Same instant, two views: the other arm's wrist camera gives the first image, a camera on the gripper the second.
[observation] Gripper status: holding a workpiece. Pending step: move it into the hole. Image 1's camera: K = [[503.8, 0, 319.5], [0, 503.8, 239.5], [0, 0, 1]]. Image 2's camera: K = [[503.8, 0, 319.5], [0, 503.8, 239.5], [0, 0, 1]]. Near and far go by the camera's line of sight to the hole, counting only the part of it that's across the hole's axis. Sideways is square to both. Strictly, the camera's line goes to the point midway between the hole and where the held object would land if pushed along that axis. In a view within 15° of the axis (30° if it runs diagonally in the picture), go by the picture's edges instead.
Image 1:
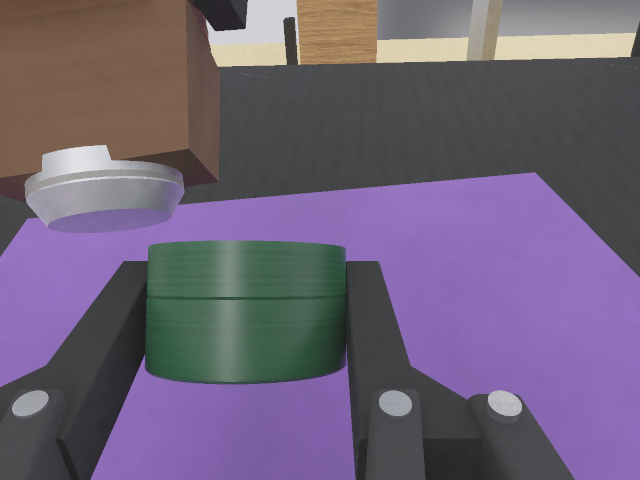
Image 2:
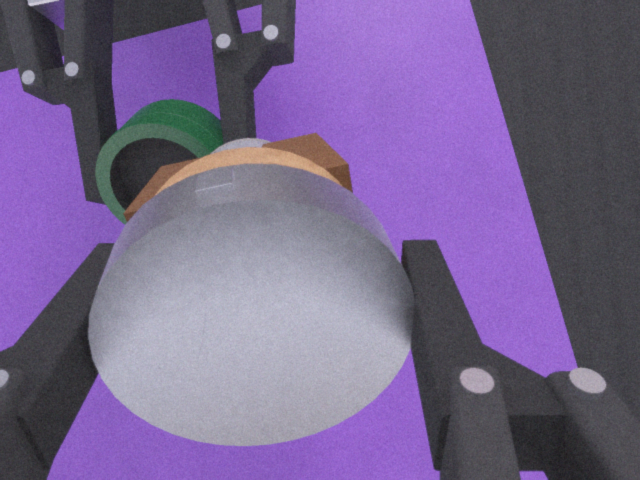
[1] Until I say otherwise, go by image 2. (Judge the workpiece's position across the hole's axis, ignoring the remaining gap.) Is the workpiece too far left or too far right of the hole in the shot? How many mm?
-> Right, 23 mm

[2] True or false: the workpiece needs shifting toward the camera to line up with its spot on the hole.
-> False

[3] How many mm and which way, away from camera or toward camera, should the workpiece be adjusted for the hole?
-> 18 mm away from the camera.

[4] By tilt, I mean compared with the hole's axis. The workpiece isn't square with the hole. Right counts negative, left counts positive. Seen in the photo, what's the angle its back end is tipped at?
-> -7.7°

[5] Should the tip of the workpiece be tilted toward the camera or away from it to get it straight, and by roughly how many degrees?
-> Toward the camera, 4.8°

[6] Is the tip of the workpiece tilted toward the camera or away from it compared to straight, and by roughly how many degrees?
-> Away from the camera, 4.8°

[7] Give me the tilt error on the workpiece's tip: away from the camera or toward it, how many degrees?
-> Away from the camera, 4.8°
